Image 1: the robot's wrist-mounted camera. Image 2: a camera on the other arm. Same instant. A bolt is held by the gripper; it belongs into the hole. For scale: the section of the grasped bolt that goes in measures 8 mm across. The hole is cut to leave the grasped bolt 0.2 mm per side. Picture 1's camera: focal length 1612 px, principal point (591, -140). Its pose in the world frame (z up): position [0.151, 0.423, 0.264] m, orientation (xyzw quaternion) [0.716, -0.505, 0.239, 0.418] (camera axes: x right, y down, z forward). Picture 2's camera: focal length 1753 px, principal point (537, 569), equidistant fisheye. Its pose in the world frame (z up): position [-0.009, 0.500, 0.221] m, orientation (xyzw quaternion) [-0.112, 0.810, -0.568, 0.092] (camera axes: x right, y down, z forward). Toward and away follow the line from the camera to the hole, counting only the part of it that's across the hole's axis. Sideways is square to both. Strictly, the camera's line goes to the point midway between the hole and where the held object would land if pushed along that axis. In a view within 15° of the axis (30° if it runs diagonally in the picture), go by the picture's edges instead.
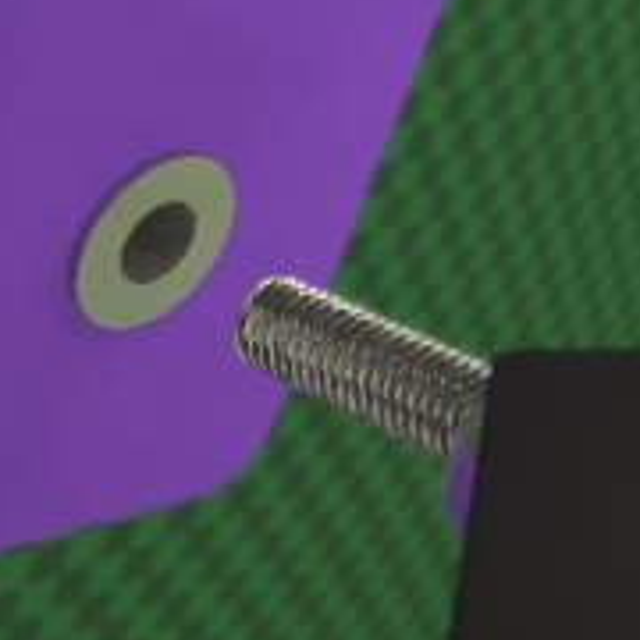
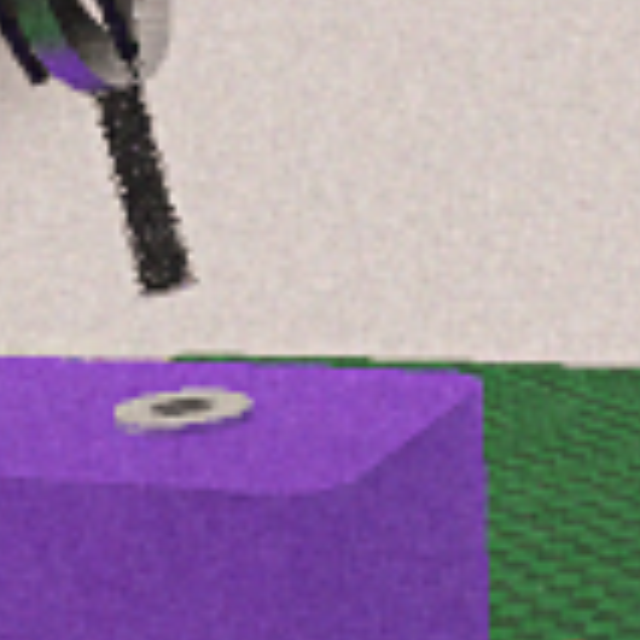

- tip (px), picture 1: (265, 318)
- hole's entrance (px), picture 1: (159, 242)
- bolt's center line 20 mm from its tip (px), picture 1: (444, 402)
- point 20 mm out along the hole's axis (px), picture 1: (308, 359)
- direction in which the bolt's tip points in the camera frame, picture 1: [-0.81, -0.17, 0.56]
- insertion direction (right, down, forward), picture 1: [-0.76, -0.36, 0.54]
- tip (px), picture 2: (168, 290)
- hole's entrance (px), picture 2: (182, 406)
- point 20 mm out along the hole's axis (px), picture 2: (170, 245)
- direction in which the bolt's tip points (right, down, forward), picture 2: [0.21, 0.93, 0.30]
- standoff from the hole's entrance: 14 mm
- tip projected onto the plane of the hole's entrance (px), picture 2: (176, 407)
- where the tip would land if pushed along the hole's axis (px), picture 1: (159, 236)
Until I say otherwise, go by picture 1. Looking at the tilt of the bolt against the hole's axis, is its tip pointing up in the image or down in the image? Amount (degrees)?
down, 9°
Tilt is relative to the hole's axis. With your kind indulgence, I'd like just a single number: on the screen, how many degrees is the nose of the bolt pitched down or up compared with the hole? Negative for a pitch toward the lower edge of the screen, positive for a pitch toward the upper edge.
-9°
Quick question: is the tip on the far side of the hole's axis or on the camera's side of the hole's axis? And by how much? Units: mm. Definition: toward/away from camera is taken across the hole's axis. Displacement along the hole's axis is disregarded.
camera's side, 1 mm
